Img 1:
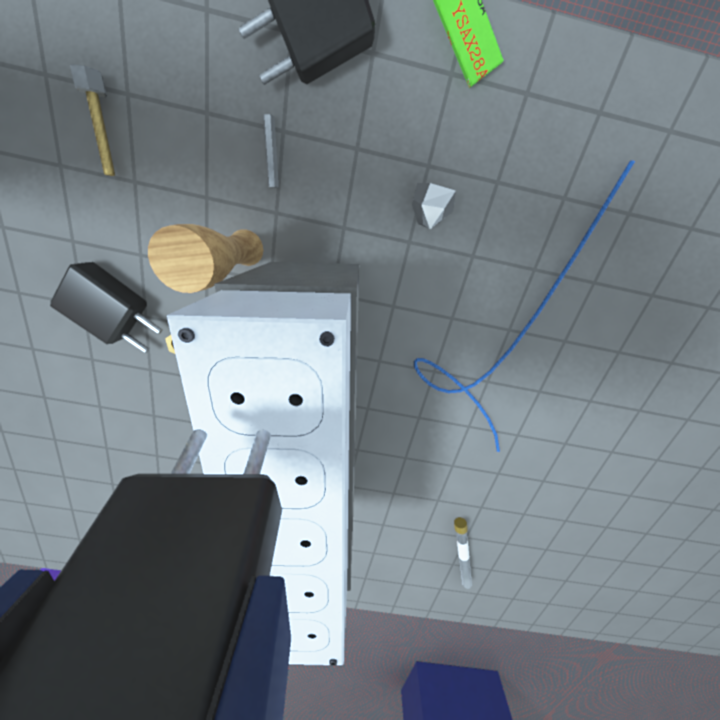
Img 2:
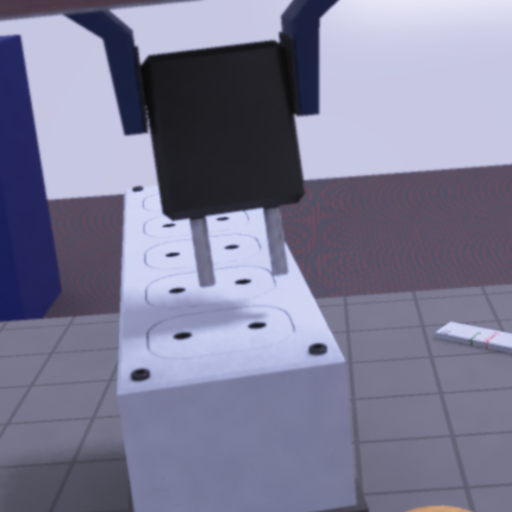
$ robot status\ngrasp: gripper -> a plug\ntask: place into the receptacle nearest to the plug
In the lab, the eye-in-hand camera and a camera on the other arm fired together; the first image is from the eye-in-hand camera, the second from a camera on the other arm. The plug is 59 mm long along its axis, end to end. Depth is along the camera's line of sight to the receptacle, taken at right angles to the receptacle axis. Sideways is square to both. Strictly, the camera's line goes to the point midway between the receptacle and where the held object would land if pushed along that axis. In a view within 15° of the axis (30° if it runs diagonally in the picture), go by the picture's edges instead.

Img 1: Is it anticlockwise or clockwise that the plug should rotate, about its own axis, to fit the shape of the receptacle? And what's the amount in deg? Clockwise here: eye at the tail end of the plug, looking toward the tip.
0 degrees
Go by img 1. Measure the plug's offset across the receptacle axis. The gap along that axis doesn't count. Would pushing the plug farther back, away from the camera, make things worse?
Yes
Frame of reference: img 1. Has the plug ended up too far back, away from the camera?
Yes
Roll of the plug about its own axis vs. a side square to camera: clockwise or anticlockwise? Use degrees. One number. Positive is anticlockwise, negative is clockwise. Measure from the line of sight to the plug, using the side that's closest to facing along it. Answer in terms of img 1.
26
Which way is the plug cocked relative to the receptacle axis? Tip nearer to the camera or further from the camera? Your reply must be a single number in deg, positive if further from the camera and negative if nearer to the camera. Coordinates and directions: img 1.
-11
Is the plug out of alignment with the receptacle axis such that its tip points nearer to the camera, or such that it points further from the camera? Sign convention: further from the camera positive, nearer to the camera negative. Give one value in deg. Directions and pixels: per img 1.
-11
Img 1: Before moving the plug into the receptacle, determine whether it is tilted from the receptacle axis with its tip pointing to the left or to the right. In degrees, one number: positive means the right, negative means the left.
-8
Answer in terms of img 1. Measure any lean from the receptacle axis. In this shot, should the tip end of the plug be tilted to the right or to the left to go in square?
It should be tilted to the right.
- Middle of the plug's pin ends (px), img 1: (232, 432)
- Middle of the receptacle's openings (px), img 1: (266, 399)
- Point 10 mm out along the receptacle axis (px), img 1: (256, 416)
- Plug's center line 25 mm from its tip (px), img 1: (198, 516)
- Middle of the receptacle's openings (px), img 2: (220, 330)
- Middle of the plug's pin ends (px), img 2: (244, 280)
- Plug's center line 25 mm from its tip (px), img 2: (230, 184)
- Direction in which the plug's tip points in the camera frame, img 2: [0.14, 0.99, 0.05]
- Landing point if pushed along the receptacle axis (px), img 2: (248, 318)
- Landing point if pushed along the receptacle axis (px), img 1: (244, 413)
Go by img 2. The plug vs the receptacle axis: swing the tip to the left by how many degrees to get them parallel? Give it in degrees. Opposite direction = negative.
2
